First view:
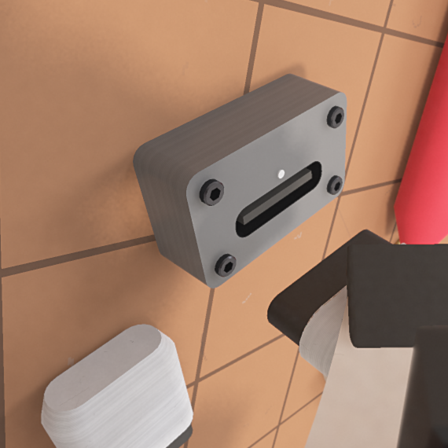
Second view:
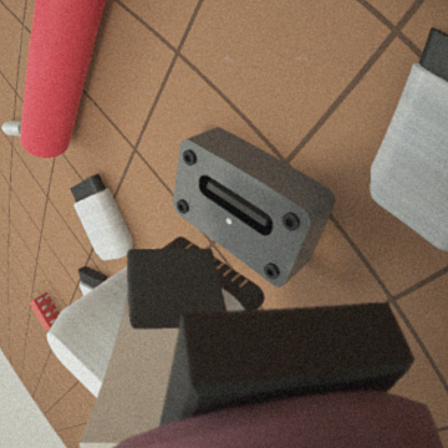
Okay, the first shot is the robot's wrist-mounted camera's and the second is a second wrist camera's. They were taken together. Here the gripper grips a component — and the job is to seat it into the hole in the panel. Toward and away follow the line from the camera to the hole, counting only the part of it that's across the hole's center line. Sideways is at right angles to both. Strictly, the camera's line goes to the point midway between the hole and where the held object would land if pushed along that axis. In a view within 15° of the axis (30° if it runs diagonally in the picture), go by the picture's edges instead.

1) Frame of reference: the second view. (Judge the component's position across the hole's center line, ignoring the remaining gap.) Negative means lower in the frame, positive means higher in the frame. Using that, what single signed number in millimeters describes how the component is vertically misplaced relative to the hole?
-13.3 mm

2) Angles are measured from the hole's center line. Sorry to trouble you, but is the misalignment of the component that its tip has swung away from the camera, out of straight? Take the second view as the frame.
Yes

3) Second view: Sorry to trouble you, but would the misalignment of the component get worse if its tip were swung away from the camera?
Yes

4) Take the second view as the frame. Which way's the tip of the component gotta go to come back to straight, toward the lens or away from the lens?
Toward

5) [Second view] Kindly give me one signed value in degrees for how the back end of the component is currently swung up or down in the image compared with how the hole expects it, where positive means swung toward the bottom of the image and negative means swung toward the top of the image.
+4°

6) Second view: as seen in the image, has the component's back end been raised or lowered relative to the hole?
it's been lowered.

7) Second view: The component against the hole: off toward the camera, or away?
toward the camera

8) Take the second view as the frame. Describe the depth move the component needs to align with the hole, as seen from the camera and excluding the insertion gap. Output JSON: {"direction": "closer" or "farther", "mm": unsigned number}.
{"direction": "farther", "mm": 6.5}

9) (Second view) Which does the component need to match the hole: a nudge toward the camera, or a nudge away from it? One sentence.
It needs a nudge away from the camera.
